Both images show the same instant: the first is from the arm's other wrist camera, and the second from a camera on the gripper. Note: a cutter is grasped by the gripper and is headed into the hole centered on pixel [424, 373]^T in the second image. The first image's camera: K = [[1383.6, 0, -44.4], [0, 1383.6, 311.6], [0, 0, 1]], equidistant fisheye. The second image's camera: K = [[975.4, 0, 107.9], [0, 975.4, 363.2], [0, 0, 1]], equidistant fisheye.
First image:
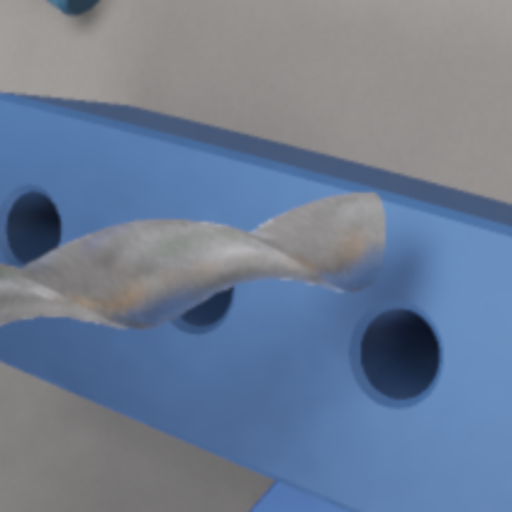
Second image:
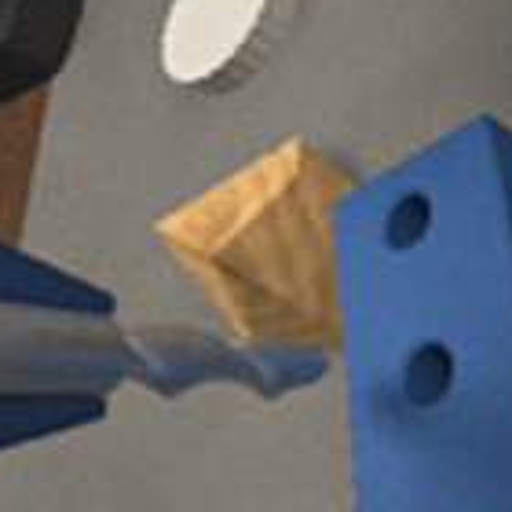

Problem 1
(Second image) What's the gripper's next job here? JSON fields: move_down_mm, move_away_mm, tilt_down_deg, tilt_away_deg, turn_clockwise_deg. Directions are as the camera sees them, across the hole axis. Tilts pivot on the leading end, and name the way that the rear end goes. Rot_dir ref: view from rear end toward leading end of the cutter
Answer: {"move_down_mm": -7.3, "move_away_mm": -11.8, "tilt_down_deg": -7, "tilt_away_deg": 19, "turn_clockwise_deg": 0}
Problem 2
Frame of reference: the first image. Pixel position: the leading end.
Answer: [370, 239]
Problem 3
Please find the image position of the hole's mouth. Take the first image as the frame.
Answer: [395, 354]
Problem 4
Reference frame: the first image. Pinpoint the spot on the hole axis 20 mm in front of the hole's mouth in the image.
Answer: [305, 368]
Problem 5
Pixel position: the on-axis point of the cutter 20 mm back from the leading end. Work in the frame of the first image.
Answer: [216, 263]
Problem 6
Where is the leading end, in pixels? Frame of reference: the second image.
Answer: [304, 372]
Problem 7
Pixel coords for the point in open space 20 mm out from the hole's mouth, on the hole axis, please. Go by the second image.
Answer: [342, 337]
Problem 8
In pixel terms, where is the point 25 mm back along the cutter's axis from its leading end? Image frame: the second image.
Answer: [215, 365]
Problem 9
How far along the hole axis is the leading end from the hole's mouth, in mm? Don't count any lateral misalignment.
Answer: 14.1 mm
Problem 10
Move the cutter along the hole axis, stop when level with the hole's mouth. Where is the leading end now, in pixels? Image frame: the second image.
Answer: [361, 394]
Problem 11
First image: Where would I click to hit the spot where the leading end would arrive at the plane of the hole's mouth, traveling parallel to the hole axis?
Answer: [429, 239]
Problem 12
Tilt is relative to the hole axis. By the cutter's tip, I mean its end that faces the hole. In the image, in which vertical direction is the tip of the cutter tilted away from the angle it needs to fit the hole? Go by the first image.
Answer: Up
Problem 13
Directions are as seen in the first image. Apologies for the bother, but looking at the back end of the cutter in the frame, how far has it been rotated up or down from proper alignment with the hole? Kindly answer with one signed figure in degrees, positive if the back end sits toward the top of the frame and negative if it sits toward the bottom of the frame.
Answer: -5°
